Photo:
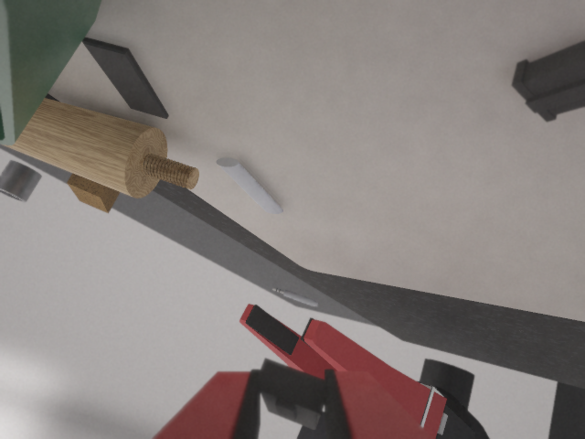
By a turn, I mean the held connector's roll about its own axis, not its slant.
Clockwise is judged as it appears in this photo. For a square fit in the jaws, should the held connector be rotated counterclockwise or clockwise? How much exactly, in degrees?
20° counterclockwise
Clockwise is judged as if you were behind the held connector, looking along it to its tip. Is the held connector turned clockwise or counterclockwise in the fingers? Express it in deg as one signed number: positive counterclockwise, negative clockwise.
-20
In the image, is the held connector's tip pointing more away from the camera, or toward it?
away
